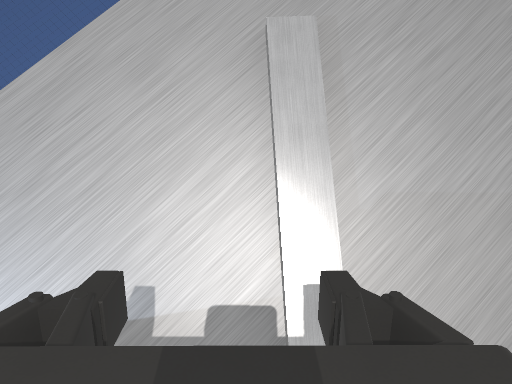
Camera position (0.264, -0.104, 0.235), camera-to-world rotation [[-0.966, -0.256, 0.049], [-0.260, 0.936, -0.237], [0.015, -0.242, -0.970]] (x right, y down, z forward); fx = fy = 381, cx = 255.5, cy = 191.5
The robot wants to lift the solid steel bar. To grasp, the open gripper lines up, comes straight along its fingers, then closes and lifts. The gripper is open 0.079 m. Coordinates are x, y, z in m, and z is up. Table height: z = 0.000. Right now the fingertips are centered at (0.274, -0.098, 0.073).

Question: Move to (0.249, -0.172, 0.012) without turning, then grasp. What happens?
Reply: It's held firmly, and lifts cleanly.
